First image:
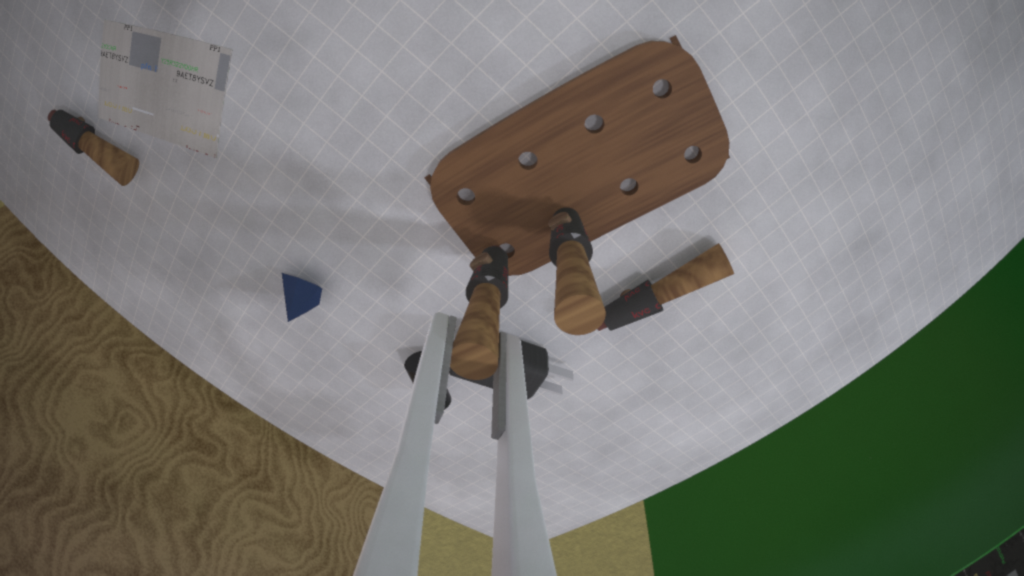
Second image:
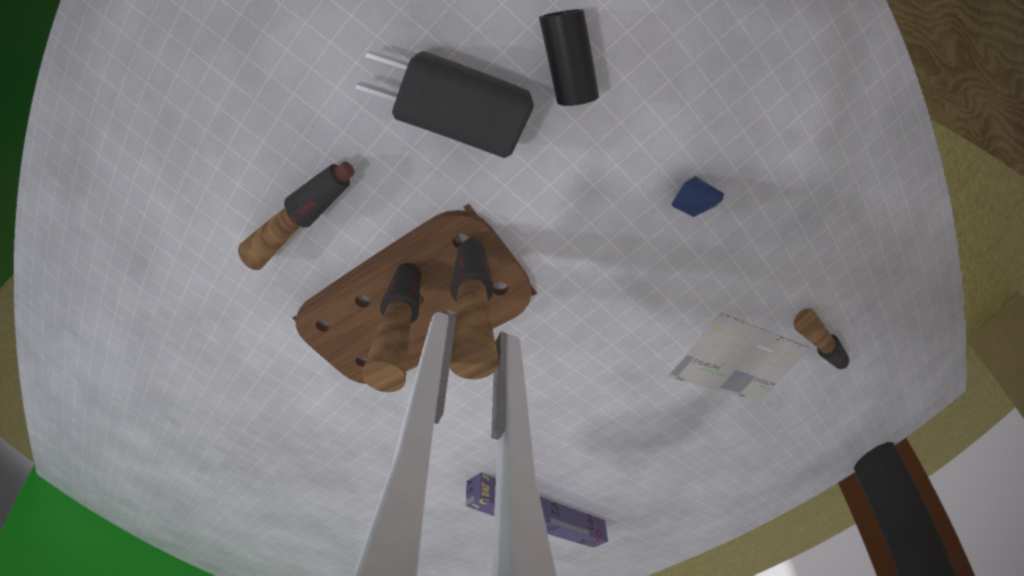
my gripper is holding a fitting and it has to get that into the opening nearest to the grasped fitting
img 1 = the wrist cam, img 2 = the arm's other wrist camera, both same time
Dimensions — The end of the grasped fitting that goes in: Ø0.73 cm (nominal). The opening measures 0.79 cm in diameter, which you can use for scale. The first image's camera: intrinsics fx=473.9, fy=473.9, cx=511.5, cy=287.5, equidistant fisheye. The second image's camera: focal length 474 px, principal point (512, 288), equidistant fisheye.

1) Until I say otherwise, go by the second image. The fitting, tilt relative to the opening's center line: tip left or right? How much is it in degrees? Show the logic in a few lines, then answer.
Tip at (471, 244)
50 mm back along its center line: (472, 319)
If it were straight, that would be at (465, 317)
The difference has a component of 6.9 px right
At about 2.81 px/mm, that's 6.9 / 2.81 = 2.5 mm
Its tail end leans asin(2.5 / 50) = 3° that way, so its tip points left
Answer: 3 deg left

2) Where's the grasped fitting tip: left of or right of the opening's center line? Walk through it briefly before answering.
Tip at (471, 244), opening at (461, 241)
Gap along the axis ≈ 1.5 mm
Pushed straight in, it lands at (471, 242)
Its miss has a component of 10.3 px right
Scale that way ≈ 2.25 px/mm
Offset = 10.3 / 2.25 = 4.6 mm
Answer: right
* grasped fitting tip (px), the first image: (495, 251)
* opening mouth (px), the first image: (506, 251)
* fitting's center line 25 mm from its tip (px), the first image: (489, 283)
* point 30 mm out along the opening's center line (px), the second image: (456, 281)
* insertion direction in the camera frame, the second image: [-0.03, -0.60, 0.80]
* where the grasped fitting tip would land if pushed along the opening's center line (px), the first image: (495, 250)
